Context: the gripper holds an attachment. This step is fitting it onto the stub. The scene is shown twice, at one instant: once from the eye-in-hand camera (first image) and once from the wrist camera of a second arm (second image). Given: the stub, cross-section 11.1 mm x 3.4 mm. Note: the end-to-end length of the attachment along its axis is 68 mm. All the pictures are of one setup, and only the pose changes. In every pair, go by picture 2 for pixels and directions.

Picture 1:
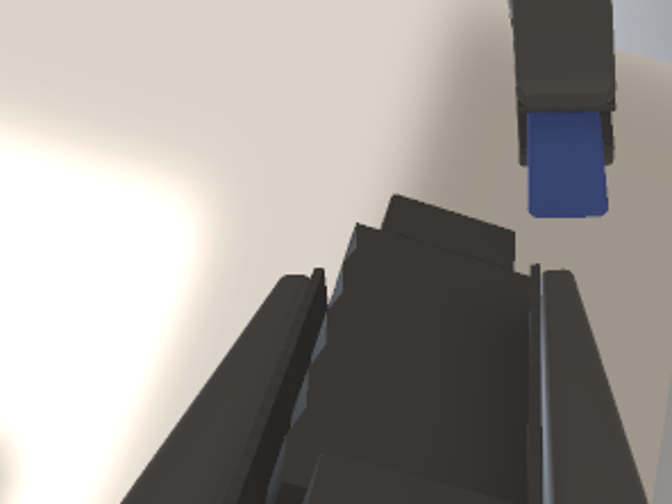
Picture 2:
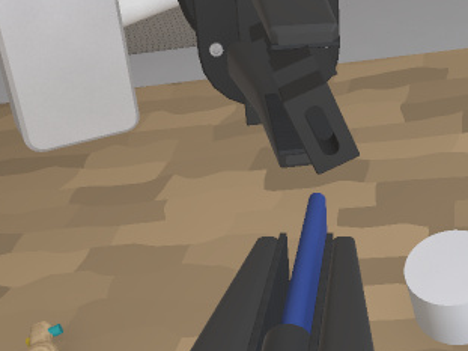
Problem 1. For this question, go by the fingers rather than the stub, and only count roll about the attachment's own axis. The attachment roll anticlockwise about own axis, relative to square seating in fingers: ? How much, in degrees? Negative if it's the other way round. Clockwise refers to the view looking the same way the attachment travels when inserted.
-21

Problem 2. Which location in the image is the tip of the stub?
(318, 216)

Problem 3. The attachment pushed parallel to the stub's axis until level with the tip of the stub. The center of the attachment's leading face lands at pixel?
(320, 140)

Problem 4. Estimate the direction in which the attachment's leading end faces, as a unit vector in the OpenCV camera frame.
[0.25, 0.38, -0.89]

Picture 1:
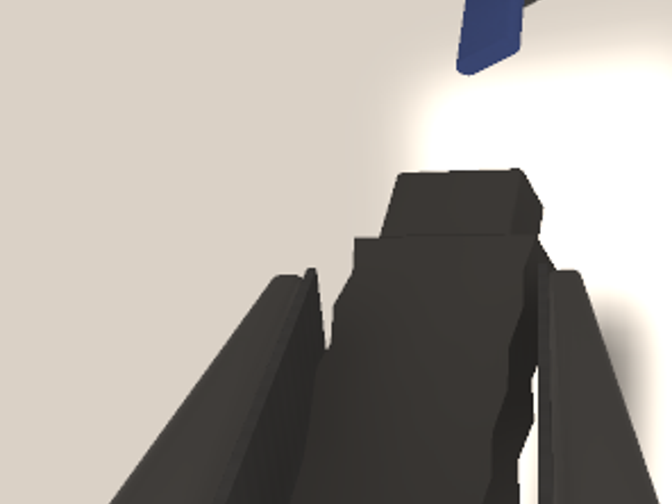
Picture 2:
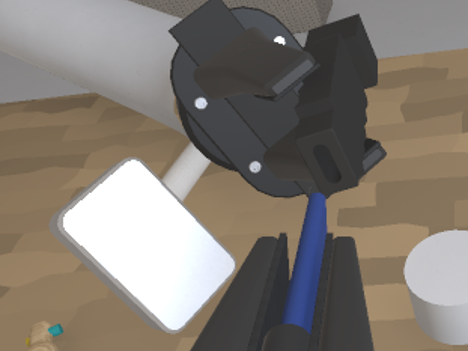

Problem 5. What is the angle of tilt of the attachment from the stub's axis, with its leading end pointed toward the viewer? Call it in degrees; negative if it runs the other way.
-8

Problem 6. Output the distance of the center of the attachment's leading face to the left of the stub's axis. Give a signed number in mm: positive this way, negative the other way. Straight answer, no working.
+0.2

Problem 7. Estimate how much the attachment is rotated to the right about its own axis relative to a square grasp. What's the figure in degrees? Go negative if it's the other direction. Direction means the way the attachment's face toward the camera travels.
+17

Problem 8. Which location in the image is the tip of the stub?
(318, 216)

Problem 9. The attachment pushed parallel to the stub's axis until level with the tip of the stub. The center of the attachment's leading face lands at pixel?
(317, 216)

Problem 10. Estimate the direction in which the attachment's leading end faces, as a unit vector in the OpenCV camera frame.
[0.02, 0.52, -0.85]
